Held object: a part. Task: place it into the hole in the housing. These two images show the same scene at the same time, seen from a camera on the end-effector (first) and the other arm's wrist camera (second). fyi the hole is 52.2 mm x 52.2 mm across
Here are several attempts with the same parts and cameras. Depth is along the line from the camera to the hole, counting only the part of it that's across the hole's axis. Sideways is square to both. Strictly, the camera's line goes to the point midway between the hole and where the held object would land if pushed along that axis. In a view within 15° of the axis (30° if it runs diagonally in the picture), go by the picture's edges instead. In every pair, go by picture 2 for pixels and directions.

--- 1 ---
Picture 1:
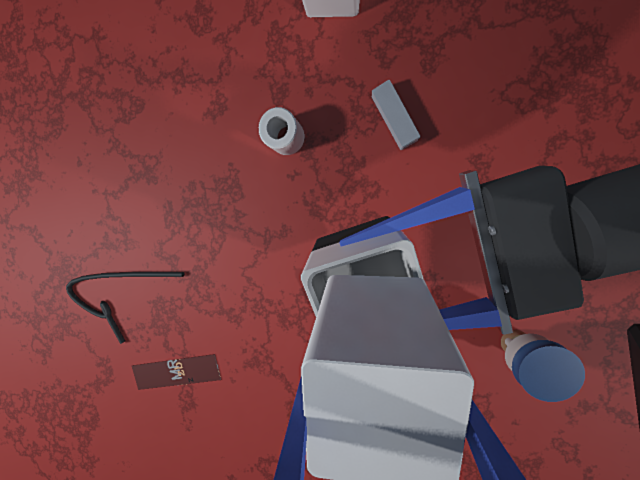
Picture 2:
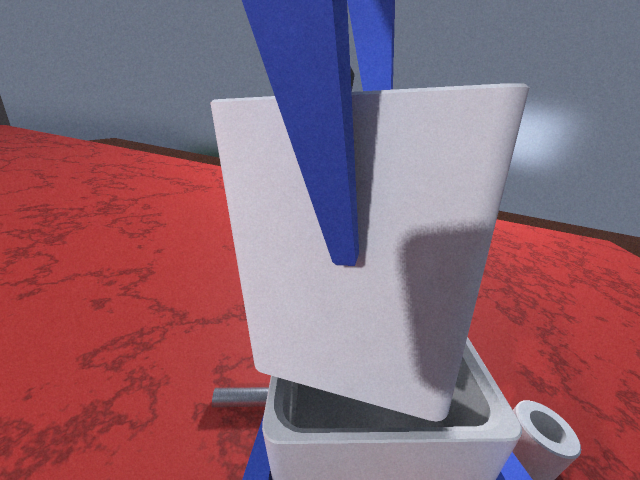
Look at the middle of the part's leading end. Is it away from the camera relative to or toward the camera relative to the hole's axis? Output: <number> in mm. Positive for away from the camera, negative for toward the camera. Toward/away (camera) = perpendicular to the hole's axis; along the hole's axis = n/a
-1.1
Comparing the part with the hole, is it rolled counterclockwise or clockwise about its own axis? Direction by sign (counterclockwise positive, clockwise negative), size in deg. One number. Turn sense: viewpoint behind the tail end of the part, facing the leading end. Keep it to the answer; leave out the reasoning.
-19

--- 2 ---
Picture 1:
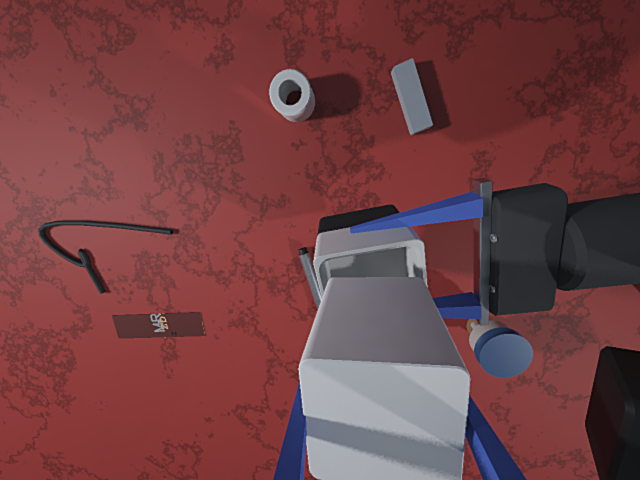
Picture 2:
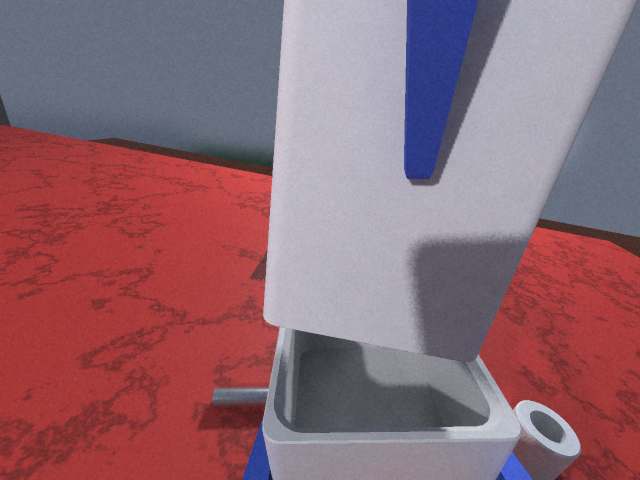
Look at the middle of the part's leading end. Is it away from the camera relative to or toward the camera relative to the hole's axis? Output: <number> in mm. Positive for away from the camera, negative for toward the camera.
1.5
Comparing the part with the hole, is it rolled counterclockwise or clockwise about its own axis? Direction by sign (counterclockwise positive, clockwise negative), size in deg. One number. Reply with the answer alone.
-7

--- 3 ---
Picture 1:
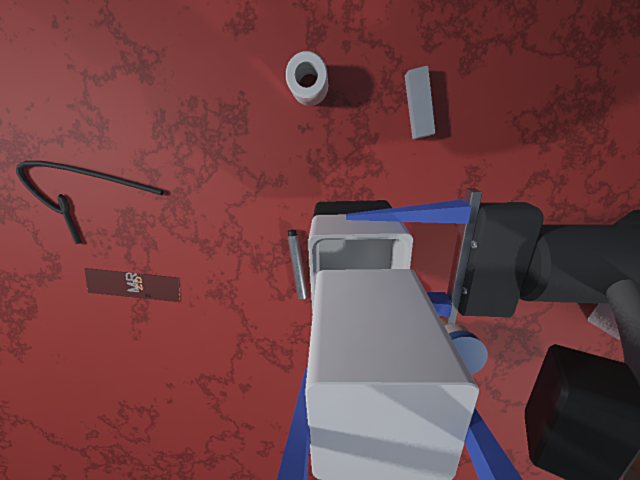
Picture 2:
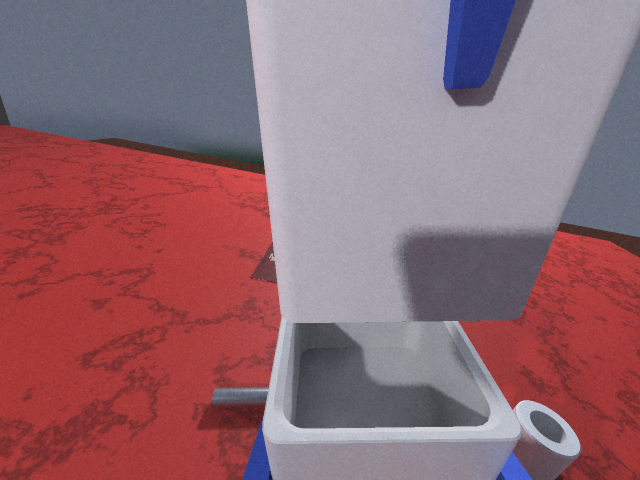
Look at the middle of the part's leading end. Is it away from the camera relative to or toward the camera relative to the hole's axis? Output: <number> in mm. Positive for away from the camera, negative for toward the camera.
0.0
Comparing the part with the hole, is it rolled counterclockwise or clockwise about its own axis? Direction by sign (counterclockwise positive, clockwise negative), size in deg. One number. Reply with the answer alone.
0

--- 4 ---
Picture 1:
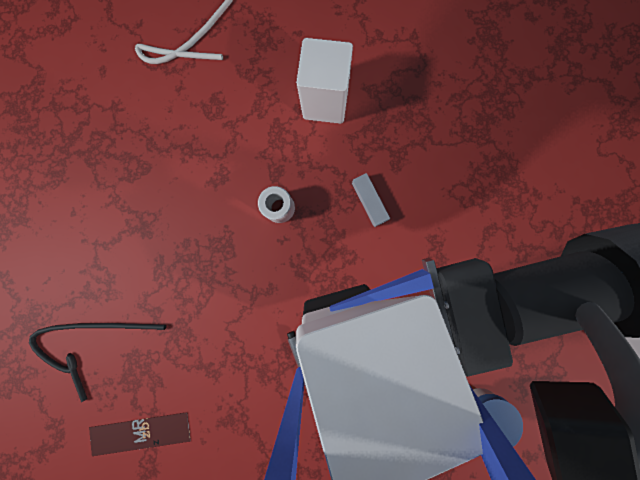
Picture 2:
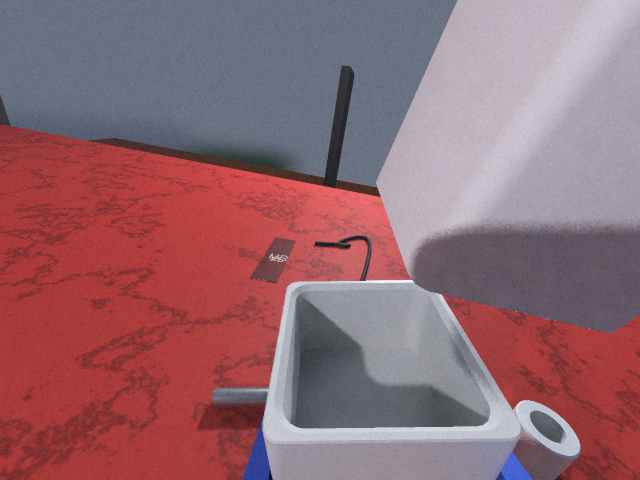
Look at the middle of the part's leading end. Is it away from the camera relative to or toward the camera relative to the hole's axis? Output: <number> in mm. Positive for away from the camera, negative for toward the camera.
10.2
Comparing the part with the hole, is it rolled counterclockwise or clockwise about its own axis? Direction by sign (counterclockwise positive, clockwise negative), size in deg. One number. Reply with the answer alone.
0

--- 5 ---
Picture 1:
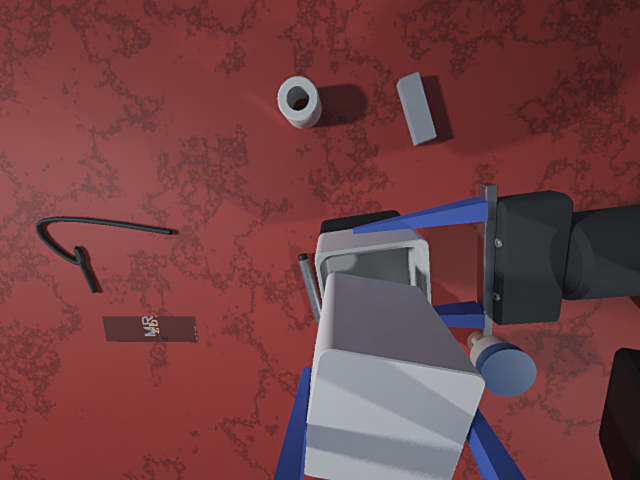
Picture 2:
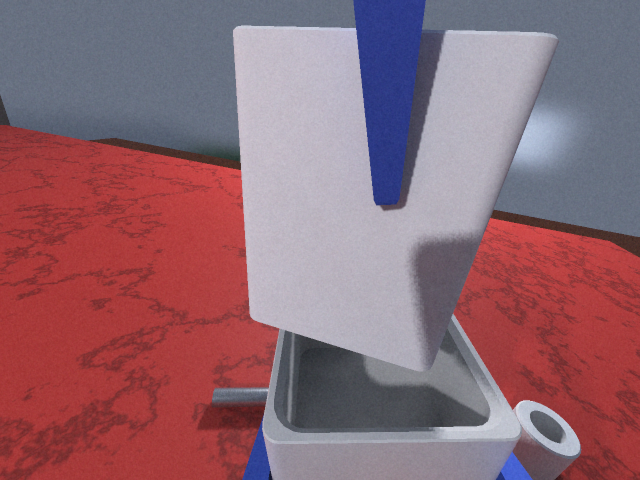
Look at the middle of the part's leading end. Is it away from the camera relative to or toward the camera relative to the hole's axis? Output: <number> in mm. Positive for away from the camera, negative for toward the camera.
6.2
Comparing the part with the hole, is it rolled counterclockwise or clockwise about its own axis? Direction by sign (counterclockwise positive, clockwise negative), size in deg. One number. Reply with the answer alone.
-18
